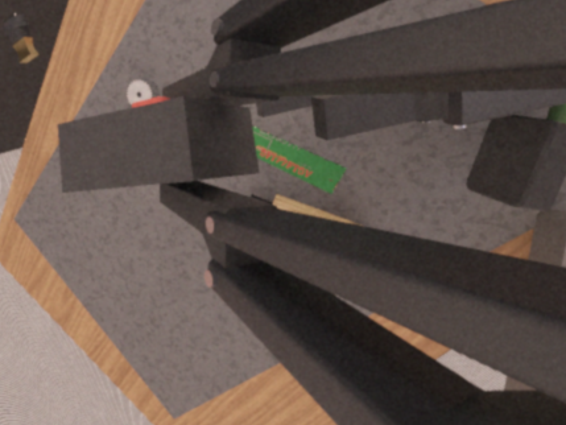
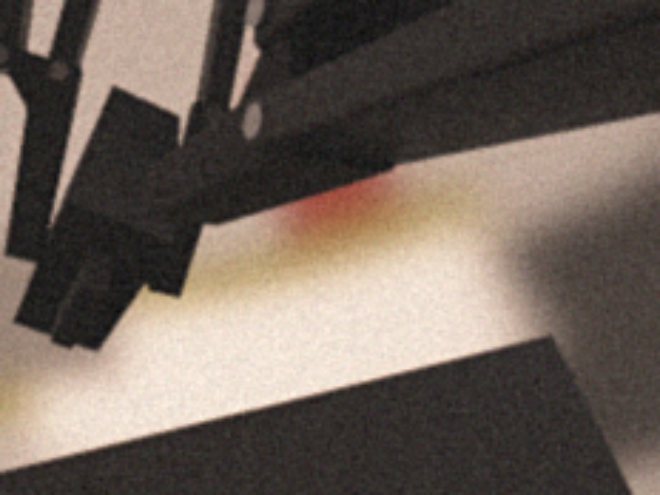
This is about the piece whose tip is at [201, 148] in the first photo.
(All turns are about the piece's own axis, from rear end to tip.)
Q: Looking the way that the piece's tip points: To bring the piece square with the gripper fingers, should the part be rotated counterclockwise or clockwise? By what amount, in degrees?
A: clockwise, 9.9 deg
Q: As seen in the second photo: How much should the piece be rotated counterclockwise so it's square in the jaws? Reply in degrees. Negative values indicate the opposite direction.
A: 9.9
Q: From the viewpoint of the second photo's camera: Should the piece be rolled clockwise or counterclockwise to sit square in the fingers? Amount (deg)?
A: counterclockwise, 9.9 deg
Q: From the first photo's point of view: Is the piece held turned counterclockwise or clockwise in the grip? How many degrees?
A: counterclockwise, 9.9 deg
